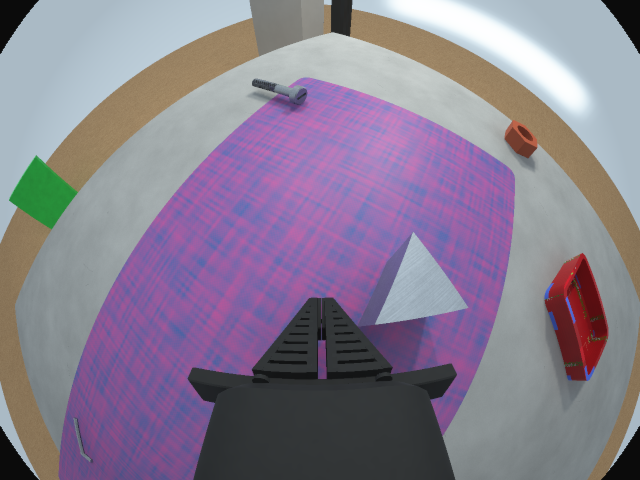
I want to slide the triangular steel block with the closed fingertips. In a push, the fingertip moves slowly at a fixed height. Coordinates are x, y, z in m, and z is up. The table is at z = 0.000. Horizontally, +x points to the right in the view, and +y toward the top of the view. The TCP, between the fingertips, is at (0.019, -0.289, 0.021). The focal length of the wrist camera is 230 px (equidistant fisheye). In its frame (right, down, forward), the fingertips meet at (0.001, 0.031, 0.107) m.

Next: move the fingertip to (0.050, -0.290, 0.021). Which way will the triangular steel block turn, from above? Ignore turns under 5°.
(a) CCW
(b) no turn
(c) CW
a
